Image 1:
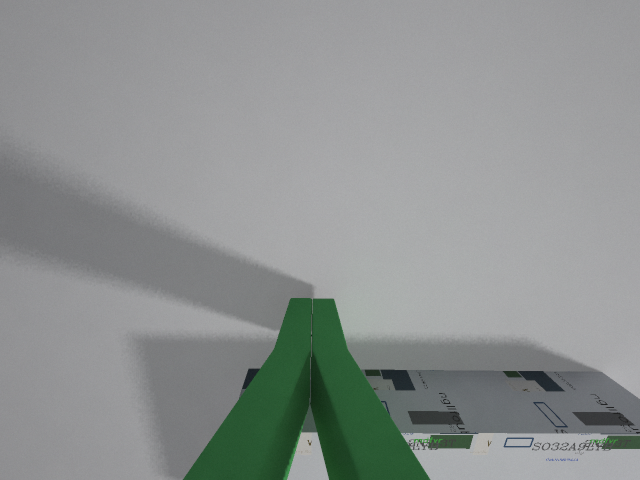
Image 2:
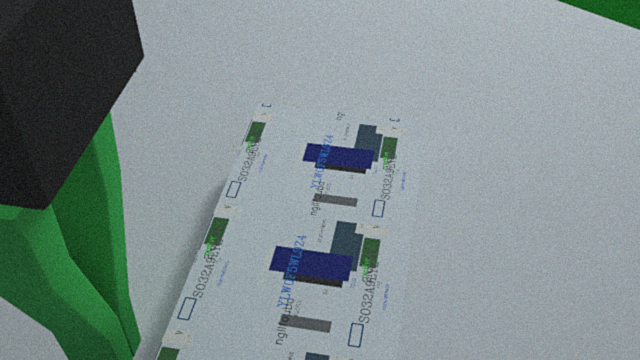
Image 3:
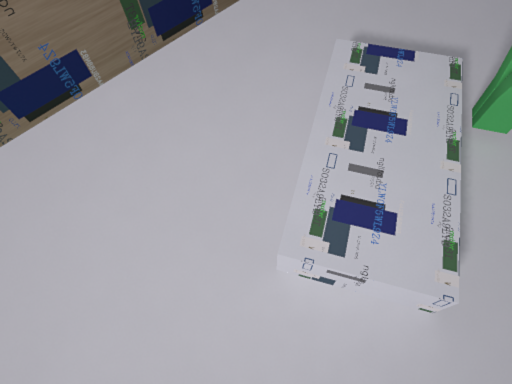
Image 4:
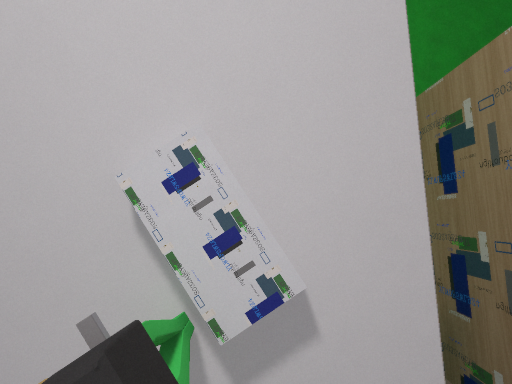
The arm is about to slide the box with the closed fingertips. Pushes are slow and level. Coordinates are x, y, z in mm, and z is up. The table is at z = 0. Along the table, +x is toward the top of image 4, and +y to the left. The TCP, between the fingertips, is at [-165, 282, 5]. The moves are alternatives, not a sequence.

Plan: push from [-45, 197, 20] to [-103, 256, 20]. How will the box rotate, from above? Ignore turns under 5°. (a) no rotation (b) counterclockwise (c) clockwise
c

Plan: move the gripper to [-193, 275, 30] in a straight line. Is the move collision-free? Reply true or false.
true

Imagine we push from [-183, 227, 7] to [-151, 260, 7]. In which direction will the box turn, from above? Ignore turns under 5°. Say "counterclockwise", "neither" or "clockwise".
clockwise

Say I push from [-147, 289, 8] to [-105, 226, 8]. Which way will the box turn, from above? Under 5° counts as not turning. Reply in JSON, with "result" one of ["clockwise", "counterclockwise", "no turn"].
{"result": "counterclockwise"}

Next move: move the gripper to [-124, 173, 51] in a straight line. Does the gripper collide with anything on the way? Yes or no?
Yes

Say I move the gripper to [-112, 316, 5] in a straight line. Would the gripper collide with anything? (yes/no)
no

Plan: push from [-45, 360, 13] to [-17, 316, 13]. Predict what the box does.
It slides, and turns clockwise by about 15° (seen from above).

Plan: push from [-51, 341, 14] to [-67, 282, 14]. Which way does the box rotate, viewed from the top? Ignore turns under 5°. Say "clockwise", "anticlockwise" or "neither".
clockwise

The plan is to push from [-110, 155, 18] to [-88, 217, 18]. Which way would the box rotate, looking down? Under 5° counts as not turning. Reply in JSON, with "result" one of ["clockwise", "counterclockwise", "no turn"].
{"result": "clockwise"}

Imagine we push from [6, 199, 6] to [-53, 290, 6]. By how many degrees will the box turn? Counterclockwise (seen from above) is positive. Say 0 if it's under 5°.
36
